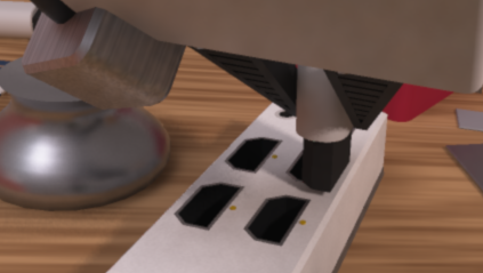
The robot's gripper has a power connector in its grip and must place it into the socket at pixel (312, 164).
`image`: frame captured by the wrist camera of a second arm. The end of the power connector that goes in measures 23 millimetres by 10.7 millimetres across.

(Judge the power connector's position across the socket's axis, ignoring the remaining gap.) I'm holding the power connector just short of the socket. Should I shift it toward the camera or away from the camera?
I should shift it away from the camera.
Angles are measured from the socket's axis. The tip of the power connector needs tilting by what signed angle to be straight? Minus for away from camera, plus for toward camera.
-2.0°
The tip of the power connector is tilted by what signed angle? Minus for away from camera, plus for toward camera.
+2.0°
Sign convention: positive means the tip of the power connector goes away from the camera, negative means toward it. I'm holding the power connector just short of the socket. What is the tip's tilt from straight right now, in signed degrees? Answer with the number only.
-2.0
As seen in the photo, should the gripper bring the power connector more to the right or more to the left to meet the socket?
It should bring it more to the left.
